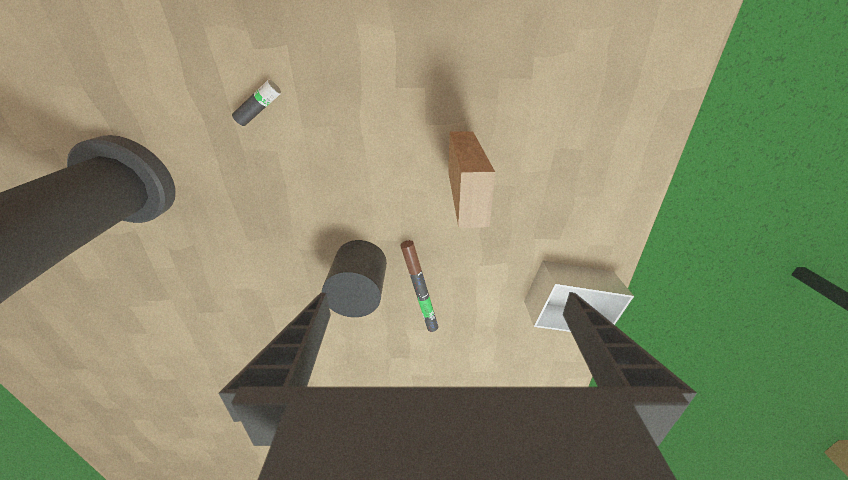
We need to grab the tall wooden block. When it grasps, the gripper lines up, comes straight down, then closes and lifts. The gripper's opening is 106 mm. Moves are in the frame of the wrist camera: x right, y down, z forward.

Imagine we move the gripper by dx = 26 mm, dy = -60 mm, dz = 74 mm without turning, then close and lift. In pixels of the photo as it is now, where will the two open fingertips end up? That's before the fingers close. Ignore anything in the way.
(399, 194) and (555, 194)

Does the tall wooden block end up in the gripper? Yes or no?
No

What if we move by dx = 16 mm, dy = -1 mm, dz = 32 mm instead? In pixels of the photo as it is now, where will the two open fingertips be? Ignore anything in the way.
(374, 289) and (568, 289)

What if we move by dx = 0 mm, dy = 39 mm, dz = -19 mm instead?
(314, 413) and (586, 413)

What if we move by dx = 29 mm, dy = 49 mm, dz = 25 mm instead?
(397, 387) and (598, 387)

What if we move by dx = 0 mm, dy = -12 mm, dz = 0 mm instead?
(328, 276) and (565, 275)

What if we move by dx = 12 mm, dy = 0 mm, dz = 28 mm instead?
(366, 293) and (565, 293)

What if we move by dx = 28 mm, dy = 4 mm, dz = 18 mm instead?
(394, 304) and (605, 303)

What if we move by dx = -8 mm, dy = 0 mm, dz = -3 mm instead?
(308, 305) and (551, 305)

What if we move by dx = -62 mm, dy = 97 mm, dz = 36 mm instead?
(235, 464) and (425, 464)
